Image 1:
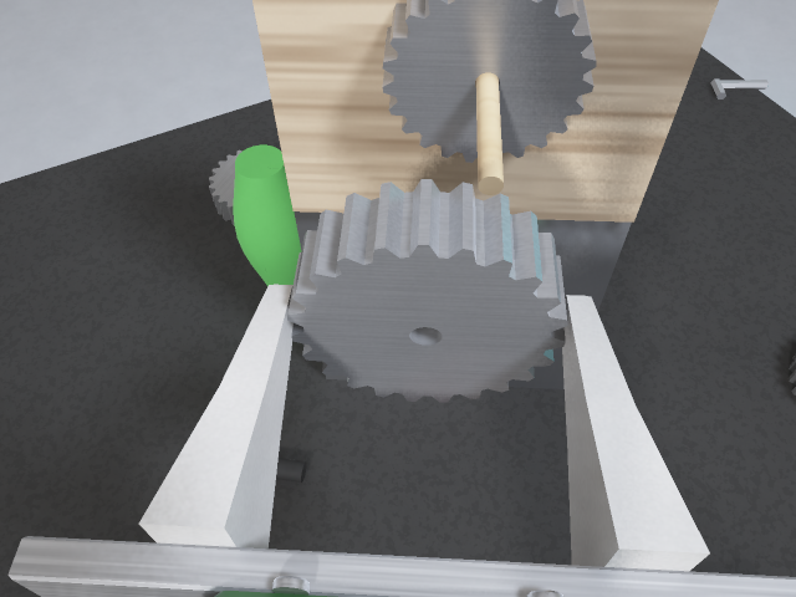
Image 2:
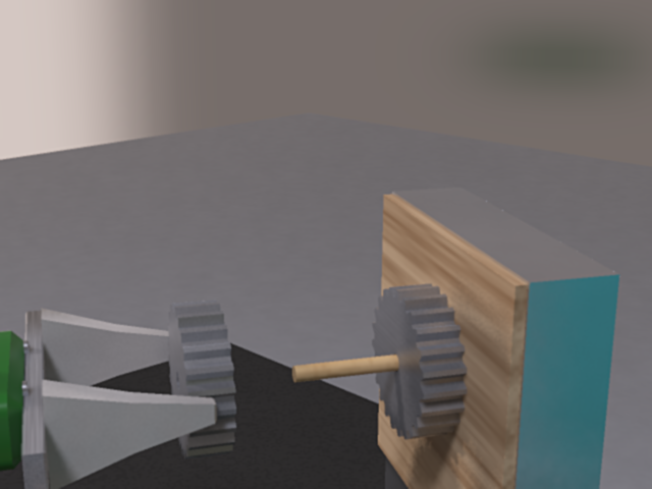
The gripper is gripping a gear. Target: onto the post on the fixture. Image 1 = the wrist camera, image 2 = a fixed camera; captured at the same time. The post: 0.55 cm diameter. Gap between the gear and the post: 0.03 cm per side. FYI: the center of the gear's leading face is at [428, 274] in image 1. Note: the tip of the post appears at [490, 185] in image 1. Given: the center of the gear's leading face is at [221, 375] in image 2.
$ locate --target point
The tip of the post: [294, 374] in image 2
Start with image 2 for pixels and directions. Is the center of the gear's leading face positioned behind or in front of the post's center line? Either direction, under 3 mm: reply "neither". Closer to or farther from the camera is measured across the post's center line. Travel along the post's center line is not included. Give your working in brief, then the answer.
Image 2: leading end at [221, 375], post at [294, 374]
Image 1: leading end at [428, 274], post at [490, 185]
Let g be the gap along the axis, d the offset away from image 2's camera, and s the offset downward in image 2
s ≈ -2.1 mm
In image 2 it looks 24.5 mm out along the axis: 0.98 g + 0.22 d = 24.5
In image 1 it looks -13.0 mm across the axis (right is positive): -0.95 d + 0.3 s = -13.0
Solving: g = 22.1 mm, d = 13.0 mm
Final answer: Behind
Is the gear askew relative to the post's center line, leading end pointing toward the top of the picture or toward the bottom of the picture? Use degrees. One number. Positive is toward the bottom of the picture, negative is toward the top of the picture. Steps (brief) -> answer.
Leading end at [221, 375]
10 mm back along its center line: [192, 379]
If it were straight, that would be at [192, 379]
The difference has a component of 0.0 px toward the bottom of the picture
At about 2.99 px/mm, that's 0.0 / 2.99 = 0.0 mm
Its tail end leans asin(0.0 / 10) = 0° that way
Final answer: 0
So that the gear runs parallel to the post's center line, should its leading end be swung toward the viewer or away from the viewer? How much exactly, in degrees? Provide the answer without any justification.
0°
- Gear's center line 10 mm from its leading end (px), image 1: [426, 314]
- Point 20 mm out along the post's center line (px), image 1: [493, 257]
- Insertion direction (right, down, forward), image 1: [0.06, -0.80, 0.60]
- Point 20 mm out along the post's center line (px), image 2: [234, 380]
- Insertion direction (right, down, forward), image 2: [0.96, -0.07, 0.26]
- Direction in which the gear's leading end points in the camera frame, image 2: [0.96, -0.07, 0.26]
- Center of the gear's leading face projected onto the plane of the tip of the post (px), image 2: [285, 368]
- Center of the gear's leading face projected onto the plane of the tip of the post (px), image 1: [431, 195]
